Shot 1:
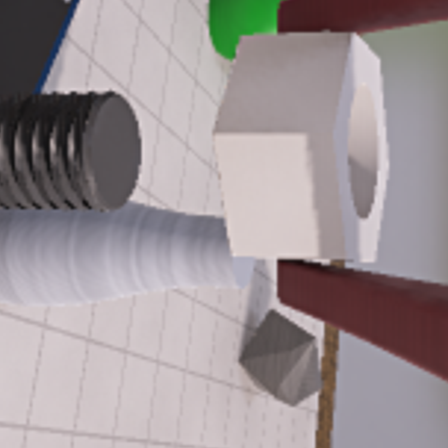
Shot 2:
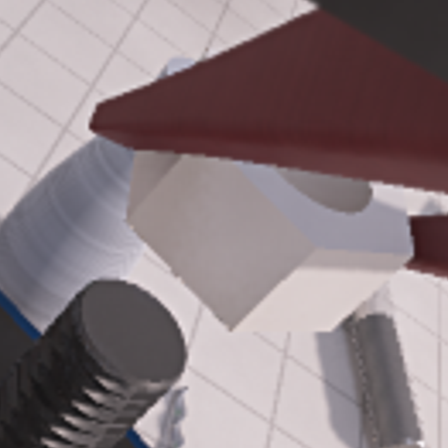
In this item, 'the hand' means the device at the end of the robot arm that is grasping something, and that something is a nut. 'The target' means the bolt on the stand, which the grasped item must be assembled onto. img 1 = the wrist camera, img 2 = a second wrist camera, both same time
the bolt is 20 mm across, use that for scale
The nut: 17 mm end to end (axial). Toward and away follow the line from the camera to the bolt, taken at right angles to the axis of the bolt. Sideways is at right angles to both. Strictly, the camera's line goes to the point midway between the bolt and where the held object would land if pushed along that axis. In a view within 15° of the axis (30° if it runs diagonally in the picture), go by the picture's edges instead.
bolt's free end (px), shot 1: [117, 151]
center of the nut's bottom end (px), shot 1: [255, 151]
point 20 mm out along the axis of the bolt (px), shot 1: [234, 151]
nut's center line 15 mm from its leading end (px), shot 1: [351, 151]
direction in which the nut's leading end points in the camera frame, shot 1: [-0.95, 0.01, 0.31]
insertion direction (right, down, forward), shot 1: [-0.96, 0.00, 0.29]
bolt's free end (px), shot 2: [135, 329]
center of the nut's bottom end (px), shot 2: [231, 232]
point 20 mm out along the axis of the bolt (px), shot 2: [214, 244]
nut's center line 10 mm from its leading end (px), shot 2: [276, 185]
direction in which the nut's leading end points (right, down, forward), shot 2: [-0.58, 0.64, 0.50]
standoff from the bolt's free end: 23.8 mm
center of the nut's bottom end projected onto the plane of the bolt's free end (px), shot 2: [135, 334]
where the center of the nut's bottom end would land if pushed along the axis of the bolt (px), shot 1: [114, 151]
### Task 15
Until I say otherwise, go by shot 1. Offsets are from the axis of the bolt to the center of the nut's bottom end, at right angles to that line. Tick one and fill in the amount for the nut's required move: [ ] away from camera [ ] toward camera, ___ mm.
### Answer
Away from camera, 1.0 mm
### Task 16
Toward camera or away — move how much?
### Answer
1.0 mm away from the camera.
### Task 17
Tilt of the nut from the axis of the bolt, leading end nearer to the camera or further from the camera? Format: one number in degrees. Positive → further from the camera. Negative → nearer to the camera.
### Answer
+1
